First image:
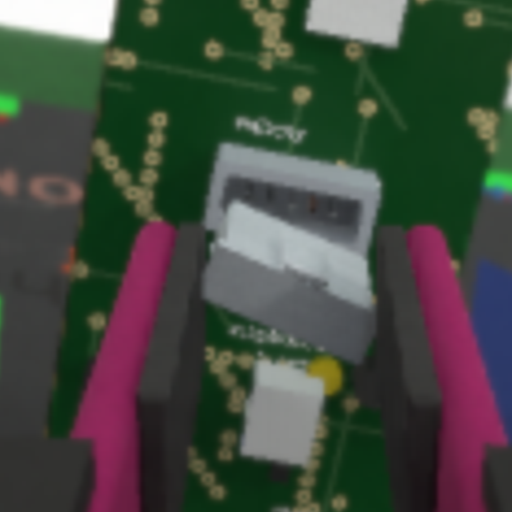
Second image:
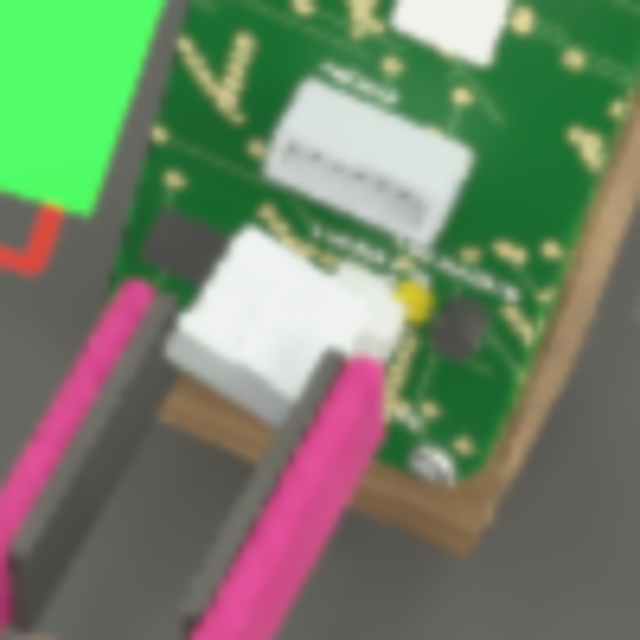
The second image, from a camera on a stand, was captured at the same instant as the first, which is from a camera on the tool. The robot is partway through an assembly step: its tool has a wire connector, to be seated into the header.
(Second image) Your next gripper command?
Twist the wire connector 13° anticlockwise, as seen from its tail end. Then push it straight in.
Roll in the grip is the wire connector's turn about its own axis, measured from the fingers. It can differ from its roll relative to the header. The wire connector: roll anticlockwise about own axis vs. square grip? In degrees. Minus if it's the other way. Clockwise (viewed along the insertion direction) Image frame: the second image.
-24
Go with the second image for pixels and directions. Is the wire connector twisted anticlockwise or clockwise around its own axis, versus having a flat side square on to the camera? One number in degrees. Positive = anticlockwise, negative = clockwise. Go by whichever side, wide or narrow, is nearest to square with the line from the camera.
-6
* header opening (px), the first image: (291, 210)
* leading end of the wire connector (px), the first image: (290, 249)
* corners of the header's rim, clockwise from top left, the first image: (226, 174), (365, 201), (355, 245), (217, 219)
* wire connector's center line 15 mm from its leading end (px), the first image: (289, 299)
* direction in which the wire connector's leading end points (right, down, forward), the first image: [0.02, -0.34, 0.94]
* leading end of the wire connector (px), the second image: (302, 275)
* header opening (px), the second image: (353, 186)
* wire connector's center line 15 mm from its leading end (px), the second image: (245, 373)
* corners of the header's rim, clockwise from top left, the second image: (289, 140), (429, 202), (418, 233), (279, 171)
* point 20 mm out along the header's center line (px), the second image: (279, 315)
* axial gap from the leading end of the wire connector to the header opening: 13.8 mm
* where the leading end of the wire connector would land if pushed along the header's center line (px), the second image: (353, 186)
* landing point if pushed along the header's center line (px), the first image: (291, 210)
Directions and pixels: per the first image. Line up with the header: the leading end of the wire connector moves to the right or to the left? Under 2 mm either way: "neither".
neither
